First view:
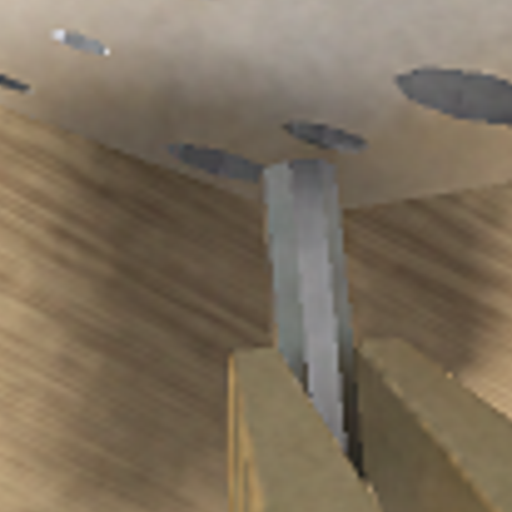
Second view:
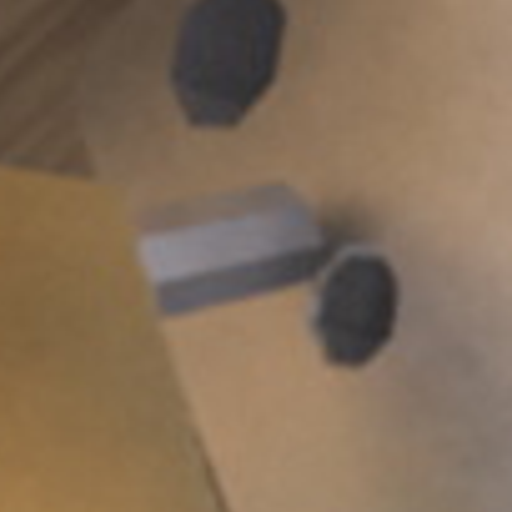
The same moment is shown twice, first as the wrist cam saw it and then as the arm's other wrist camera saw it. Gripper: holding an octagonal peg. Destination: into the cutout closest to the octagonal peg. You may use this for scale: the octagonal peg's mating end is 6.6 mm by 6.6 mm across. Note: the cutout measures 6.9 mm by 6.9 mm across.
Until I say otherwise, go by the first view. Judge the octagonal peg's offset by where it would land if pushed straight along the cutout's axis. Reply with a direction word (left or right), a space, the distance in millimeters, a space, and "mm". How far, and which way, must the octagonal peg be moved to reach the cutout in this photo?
right 2 mm
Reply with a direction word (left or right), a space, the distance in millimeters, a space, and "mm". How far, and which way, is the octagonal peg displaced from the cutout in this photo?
left 2 mm
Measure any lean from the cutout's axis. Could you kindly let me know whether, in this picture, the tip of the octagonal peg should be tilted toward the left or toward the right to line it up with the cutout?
The tip should be tilted toward the right.
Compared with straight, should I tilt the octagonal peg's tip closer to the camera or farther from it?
Closer to the camera.
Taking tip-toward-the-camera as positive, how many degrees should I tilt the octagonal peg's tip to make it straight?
6.2 degrees
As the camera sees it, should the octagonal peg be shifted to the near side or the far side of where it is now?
the near side
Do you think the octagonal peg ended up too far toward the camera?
No
